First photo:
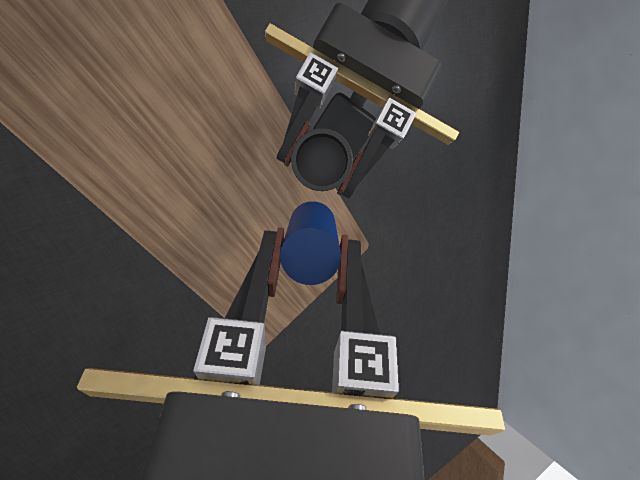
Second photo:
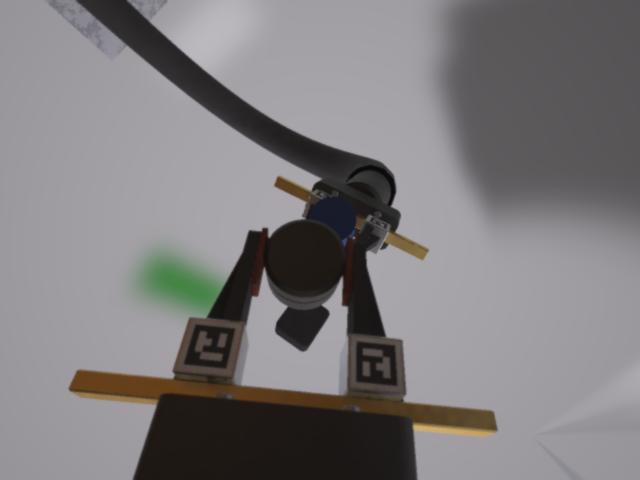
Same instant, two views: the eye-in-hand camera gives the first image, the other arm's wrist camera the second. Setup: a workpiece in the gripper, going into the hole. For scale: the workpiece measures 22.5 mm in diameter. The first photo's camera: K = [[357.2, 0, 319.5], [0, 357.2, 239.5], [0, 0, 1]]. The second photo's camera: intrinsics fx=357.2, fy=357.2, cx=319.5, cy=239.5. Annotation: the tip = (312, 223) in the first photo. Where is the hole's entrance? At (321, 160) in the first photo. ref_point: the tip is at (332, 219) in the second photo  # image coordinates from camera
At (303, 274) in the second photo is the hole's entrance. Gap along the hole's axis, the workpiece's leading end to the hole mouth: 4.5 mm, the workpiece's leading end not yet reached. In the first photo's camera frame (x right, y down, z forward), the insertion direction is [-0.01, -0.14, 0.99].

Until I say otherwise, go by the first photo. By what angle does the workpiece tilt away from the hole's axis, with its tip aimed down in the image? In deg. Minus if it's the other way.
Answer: -9.8

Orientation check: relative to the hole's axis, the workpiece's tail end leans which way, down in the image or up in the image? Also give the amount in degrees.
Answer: 9.8° down
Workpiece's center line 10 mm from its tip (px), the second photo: (332, 225)
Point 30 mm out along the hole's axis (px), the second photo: (301, 291)
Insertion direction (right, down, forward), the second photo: [0.08, -0.38, -0.92]

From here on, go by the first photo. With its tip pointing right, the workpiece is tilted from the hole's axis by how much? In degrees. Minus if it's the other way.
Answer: 0.2
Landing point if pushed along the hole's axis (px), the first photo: (312, 222)
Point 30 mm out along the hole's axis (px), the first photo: (322, 154)
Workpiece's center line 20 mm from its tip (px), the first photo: (311, 235)

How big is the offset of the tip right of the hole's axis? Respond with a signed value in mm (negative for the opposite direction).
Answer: -5

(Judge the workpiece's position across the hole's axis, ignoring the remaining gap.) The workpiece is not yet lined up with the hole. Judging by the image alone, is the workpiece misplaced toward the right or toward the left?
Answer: Toward the left
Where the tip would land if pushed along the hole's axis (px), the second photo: (333, 214)
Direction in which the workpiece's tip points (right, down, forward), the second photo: [-0.02, -0.24, -0.97]

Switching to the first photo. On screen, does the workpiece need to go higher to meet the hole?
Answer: Yes

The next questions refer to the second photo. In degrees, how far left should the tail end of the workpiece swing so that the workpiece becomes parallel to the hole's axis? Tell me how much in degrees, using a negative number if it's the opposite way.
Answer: 3.7
